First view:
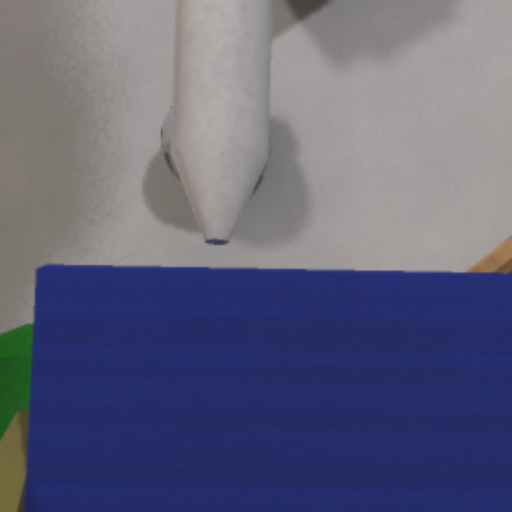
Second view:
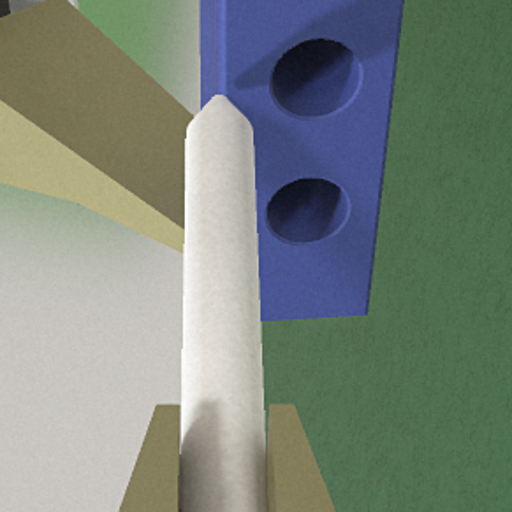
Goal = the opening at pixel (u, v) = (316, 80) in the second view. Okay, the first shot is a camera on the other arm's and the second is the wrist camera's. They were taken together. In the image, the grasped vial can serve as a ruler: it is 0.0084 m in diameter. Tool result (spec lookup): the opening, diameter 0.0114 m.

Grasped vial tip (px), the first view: [216, 241]
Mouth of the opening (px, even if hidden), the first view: [217, 303]
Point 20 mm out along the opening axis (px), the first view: [223, 101]
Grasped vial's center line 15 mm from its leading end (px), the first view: [222, 70]
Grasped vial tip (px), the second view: [219, 101]
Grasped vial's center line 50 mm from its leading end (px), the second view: [222, 380]
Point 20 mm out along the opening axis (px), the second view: [337, 174]
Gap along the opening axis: 2.0 mm
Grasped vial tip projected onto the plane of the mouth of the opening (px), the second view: [218, 92]
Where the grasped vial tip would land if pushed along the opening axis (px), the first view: [216, 264]
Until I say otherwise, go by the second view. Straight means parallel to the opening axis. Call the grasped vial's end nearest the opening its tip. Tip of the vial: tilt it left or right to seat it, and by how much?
Left by 4.1°
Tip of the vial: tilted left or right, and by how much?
Right by 4.1°
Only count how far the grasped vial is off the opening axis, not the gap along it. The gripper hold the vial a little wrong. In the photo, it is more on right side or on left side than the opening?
Left side
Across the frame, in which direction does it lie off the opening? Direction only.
left
